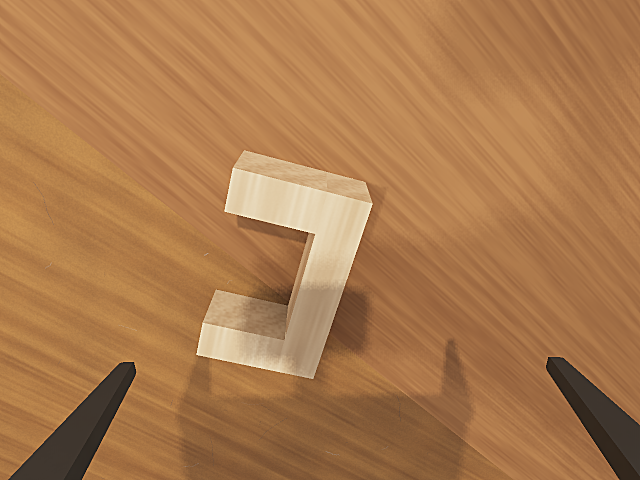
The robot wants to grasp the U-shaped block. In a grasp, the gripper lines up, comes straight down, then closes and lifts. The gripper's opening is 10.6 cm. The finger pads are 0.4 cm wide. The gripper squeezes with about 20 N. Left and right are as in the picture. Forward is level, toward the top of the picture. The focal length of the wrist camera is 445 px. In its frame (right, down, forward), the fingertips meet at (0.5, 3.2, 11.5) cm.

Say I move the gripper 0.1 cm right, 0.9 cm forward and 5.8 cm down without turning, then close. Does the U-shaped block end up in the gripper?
Yes

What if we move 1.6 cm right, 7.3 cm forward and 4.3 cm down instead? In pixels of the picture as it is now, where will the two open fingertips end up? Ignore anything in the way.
(206, 55) and (586, 50)

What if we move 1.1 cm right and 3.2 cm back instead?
(191, 453) and (560, 449)

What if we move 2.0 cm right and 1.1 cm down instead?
(223, 340) and (601, 336)
